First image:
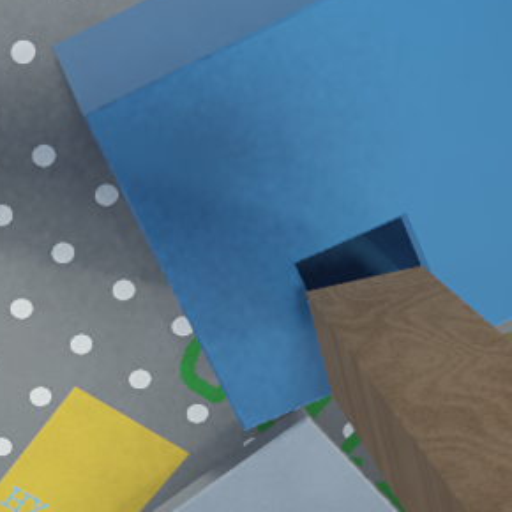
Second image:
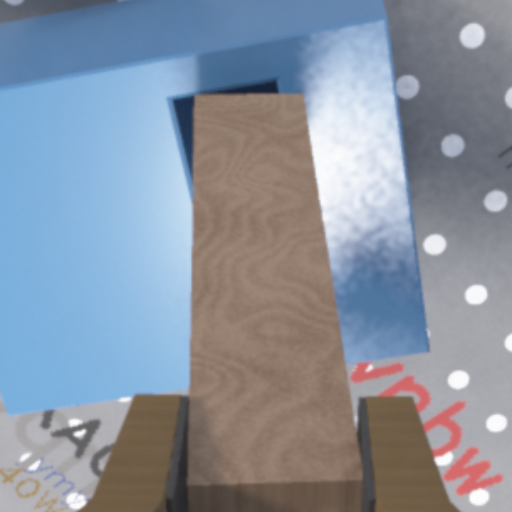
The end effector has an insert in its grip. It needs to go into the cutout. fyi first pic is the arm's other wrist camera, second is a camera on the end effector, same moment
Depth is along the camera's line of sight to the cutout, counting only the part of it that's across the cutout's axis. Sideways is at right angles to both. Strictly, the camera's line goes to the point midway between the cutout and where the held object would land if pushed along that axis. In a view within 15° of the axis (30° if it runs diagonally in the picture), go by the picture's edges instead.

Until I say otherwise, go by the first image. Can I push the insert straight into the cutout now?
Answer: No. Tilt the insert's back end 8.2° farther from the camera, pivoting on its tip. Twist it 10.7° counterclockwise, as seen from its back end. Move the insert 4.0 mm right and 1.1 mm closer to the camera. Then push it straight in.
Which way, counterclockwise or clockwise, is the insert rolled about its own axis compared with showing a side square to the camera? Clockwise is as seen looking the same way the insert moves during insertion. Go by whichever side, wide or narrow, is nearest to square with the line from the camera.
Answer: Clockwise
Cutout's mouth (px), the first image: x=369, y=287
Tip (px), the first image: x=376, y=331
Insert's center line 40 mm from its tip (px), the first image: x=494, y=471
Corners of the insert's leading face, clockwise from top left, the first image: x=305, y=292, x=422, y=265, x=447, y=370, x=331, y=394
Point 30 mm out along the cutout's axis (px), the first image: x=462, y=388
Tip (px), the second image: x=249, y=144
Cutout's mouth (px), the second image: x=234, y=142
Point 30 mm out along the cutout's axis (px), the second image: x=226, y=205
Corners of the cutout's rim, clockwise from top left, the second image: x=171, y=100, x=276, y=81, x=295, y=182, x=195, y=199
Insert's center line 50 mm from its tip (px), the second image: x=260, y=305
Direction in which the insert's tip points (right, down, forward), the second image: [-0.05, -0.64, 0.77]
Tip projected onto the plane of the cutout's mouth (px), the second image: x=251, y=128
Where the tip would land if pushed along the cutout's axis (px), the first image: x=354, y=305
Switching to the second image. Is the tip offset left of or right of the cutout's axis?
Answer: Right
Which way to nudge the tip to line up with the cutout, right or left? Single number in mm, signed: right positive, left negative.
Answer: -2.7
